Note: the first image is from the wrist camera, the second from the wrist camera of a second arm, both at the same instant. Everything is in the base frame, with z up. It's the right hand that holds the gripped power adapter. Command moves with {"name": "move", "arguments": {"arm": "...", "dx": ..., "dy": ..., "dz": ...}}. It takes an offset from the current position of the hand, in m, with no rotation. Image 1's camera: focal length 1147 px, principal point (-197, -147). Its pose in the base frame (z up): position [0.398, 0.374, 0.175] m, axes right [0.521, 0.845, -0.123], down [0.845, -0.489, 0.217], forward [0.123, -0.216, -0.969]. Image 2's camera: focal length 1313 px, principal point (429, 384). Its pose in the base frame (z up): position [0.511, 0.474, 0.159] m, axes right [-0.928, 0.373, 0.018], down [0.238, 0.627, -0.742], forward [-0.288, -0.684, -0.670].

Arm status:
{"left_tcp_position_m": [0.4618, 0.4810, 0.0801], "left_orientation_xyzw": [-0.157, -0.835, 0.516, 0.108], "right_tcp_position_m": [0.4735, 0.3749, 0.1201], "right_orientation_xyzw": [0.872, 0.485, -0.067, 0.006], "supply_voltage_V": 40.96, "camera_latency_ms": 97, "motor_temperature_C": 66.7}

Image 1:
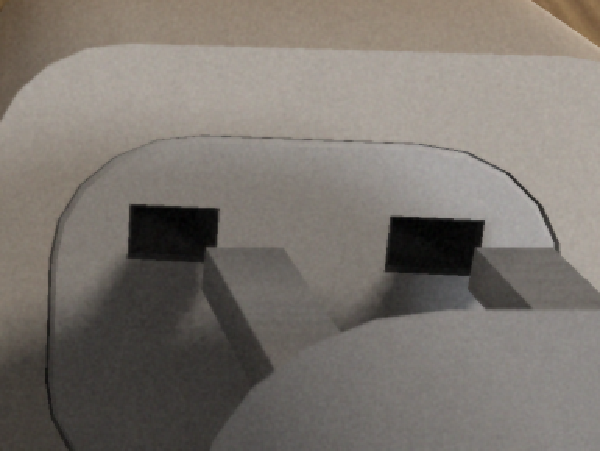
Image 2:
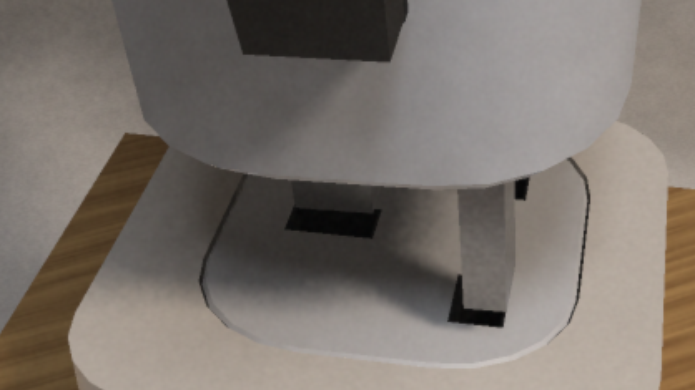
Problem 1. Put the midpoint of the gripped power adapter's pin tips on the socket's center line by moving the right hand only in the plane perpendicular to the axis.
{"name": "move", "arguments": {"arm": "right", "dx": -0.0006, "dy": -0.0039, "dz": 0.0000}}

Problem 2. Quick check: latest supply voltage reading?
40.96 V
